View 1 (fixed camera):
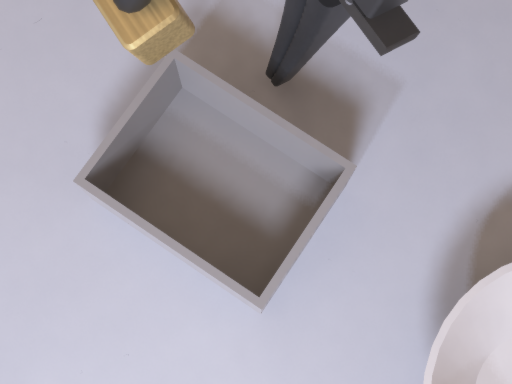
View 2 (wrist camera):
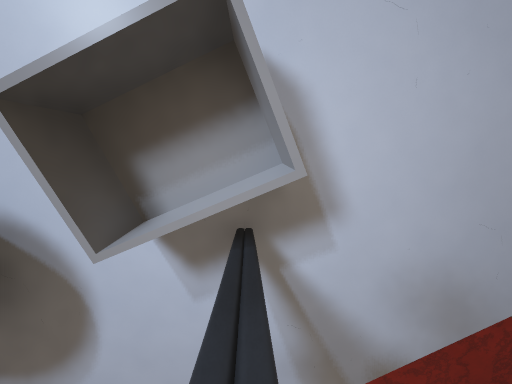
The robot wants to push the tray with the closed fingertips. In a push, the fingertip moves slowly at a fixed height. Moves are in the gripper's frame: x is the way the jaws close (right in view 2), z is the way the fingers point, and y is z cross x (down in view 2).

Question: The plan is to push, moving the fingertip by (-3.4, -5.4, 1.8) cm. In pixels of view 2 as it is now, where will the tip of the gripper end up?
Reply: (187, 146)

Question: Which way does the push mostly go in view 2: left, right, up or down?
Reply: up

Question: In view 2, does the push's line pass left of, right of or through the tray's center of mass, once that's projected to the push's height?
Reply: Through it

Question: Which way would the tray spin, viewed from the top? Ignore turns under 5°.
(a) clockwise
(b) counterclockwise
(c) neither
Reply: c
